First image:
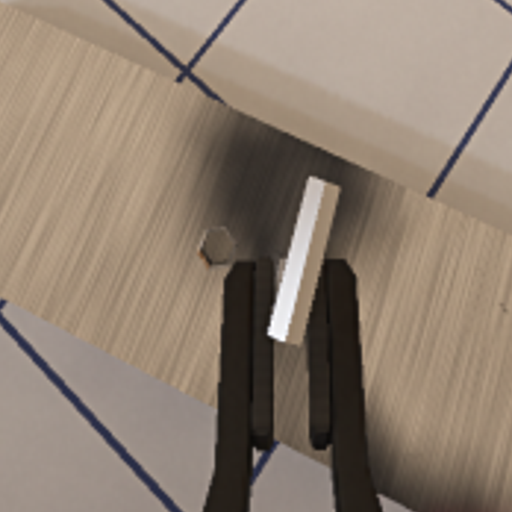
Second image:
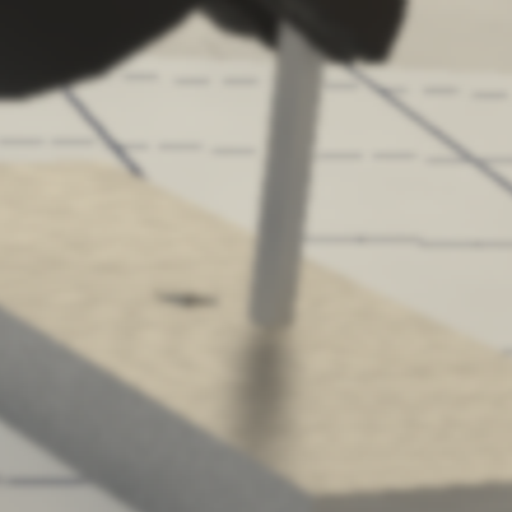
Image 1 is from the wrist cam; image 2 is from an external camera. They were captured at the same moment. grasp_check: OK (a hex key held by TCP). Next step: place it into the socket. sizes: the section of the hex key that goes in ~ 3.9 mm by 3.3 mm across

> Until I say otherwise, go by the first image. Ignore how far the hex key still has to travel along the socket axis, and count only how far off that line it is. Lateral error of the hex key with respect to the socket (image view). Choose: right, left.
Right
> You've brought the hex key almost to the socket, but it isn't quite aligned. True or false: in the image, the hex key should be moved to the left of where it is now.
True
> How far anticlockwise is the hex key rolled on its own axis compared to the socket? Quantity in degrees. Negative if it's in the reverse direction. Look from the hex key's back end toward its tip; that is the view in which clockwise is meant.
+5.5
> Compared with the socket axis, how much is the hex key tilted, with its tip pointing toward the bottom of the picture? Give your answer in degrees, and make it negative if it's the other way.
0.0
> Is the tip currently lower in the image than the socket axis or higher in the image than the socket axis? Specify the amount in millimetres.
3 mm lower
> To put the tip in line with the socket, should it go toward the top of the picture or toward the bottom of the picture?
Up
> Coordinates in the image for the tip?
[290, 271]
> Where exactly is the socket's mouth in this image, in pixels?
[216, 248]
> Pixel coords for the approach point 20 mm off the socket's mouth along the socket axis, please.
[203, 265]
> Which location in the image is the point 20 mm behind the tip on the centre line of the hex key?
[290, 293]
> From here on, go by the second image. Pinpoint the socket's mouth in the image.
[186, 297]
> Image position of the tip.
[269, 322]
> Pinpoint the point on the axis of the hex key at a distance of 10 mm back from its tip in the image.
[285, 187]
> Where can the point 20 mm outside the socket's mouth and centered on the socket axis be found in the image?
[214, 32]
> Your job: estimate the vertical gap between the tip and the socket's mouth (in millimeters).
1
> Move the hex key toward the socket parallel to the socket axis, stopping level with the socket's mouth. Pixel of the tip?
[268, 332]
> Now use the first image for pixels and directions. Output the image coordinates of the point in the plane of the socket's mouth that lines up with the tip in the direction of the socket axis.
[290, 270]
